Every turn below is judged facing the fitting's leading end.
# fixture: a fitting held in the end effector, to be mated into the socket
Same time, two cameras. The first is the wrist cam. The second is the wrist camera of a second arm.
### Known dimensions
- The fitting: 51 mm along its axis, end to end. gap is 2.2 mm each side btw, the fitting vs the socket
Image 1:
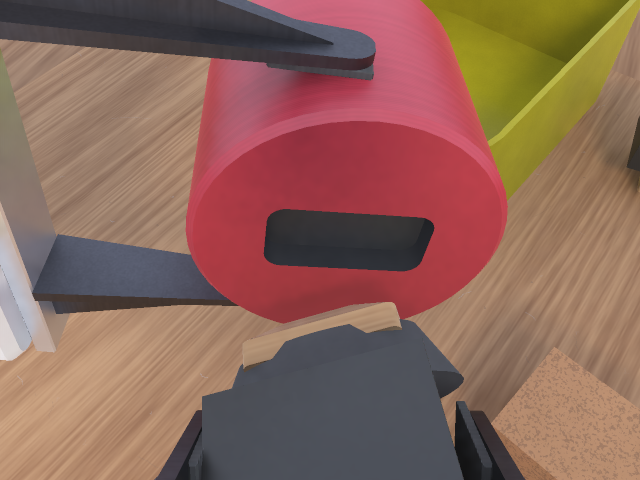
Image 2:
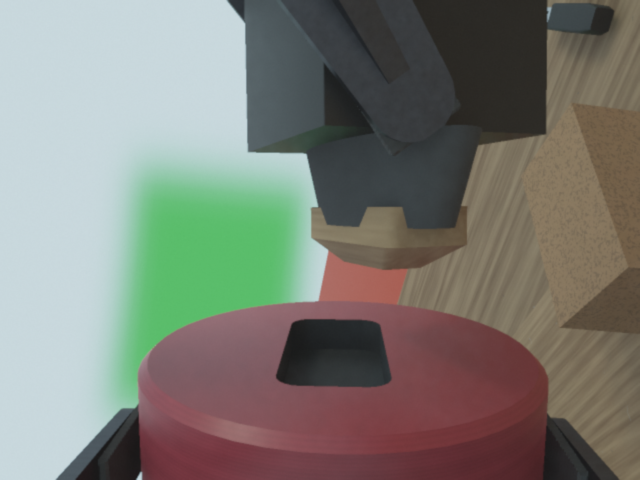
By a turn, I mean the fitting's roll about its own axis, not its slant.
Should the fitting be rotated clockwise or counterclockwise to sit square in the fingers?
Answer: counterclockwise
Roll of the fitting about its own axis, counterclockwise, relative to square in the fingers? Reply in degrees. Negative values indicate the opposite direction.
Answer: -15
